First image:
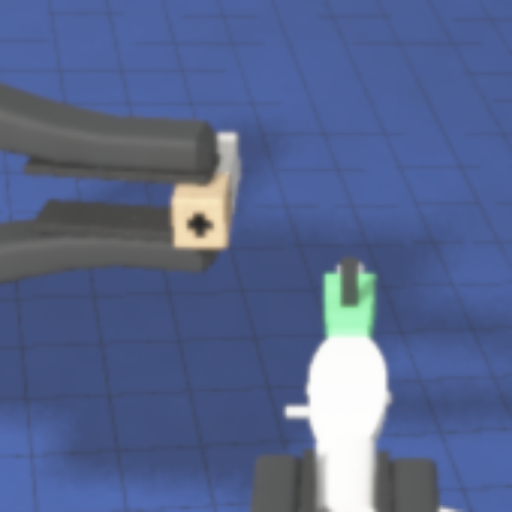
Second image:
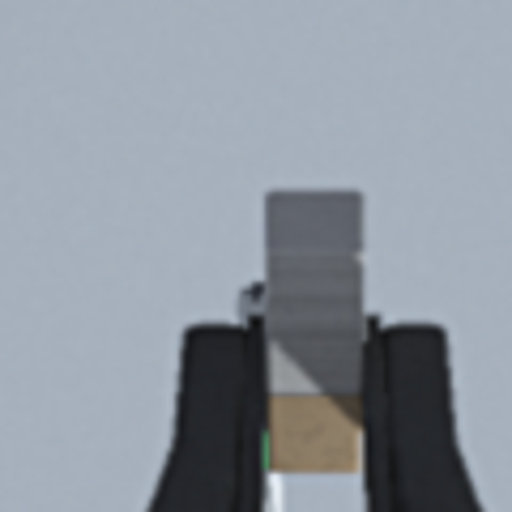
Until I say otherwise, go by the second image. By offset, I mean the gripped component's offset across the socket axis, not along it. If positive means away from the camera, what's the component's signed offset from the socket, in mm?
+25.4 mm

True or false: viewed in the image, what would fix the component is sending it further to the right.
True

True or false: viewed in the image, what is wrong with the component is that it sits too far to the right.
False
